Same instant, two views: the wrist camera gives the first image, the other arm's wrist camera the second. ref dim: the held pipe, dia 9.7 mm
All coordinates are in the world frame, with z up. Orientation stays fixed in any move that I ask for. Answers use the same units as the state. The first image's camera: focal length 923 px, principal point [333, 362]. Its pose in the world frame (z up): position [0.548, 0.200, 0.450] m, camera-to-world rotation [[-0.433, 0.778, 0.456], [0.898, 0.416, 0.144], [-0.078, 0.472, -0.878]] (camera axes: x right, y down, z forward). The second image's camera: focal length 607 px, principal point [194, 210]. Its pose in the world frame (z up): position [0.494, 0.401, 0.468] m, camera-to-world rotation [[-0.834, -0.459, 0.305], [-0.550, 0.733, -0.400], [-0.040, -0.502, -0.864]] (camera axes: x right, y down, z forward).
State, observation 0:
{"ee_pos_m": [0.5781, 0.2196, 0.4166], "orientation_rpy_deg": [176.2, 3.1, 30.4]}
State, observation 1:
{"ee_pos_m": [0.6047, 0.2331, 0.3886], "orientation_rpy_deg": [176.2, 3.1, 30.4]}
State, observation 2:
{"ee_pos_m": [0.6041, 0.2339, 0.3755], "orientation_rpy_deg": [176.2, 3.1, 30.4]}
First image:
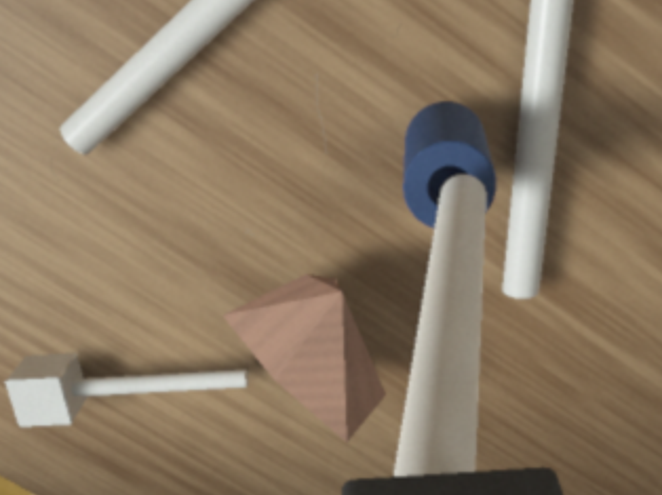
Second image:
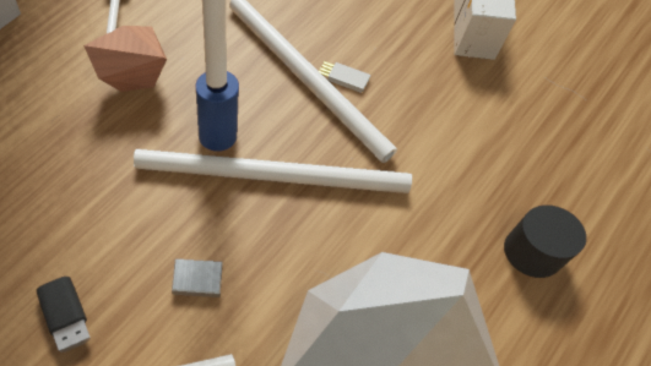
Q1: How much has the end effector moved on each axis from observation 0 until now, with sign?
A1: [0.0260, 0.0143, -0.0411]
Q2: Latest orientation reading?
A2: [176.2, 3.1, 30.4]
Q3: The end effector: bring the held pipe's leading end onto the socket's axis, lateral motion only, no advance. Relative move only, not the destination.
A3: [0.0012, -0.0024, 0.0000]
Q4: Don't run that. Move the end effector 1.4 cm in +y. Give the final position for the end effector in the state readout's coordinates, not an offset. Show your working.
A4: Now at [0.6041, 0.2339, 0.3755]
Move by [0.0000, 0.0140, 0.0000]
x: 0.6041 + 0.0000 = 0.6041
y: 0.2339 + 0.0140 = 0.2479
z: 0.3755 + 0.0000 = 0.3755
So: [0.6041, 0.2479, 0.3755]
